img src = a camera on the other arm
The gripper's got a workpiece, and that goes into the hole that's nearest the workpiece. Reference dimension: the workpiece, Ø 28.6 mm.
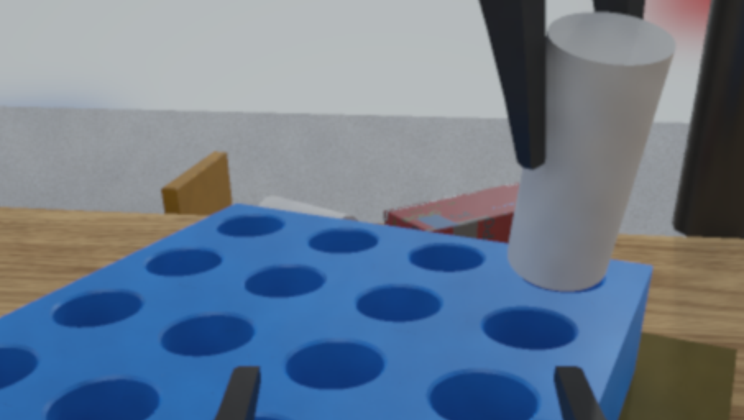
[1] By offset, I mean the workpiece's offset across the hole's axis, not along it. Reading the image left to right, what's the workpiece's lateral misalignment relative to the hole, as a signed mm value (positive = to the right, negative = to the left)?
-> +6.1 mm

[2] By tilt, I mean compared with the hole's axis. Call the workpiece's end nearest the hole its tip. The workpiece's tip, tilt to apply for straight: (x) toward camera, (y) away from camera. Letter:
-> x

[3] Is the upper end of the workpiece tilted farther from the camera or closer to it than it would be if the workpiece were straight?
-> closer

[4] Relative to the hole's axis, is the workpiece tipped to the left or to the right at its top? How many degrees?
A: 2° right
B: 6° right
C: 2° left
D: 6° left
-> B

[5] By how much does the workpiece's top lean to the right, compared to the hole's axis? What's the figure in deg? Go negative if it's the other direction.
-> 6

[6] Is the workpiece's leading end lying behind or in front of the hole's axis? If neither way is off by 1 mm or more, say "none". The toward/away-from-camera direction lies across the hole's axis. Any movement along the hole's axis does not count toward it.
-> In front

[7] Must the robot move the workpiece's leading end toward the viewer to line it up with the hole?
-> No

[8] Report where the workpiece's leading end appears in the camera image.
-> [556, 258]

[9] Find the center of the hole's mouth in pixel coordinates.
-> [529, 326]

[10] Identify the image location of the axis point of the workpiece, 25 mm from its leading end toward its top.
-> [575, 183]

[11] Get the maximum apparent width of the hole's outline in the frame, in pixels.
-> 92

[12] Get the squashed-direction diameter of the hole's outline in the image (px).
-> 41

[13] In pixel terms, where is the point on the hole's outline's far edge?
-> [531, 307]

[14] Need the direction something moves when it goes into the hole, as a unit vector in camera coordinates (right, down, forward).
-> [0.01, 0.88, 0.48]

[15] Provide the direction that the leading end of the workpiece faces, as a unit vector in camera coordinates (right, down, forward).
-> [-0.03, 0.70, 0.72]

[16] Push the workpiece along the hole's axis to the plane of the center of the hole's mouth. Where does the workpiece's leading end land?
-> [547, 346]

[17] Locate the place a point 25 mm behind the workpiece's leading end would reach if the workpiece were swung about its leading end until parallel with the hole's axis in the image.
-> [566, 172]
